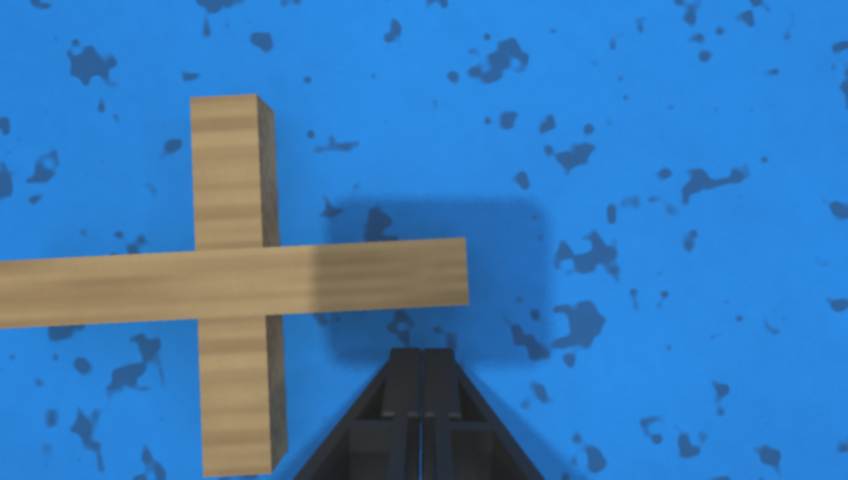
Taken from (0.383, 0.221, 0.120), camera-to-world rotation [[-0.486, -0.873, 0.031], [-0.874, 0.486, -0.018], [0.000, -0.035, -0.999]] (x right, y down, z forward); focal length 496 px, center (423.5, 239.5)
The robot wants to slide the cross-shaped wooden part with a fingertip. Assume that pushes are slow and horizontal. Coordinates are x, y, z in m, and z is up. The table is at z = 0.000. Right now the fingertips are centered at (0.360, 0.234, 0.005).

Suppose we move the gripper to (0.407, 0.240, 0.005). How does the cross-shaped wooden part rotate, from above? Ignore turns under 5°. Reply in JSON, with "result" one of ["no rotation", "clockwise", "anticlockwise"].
{"result": "anticlockwise"}

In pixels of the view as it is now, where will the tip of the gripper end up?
(300, 210)

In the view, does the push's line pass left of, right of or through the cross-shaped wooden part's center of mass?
Right of it
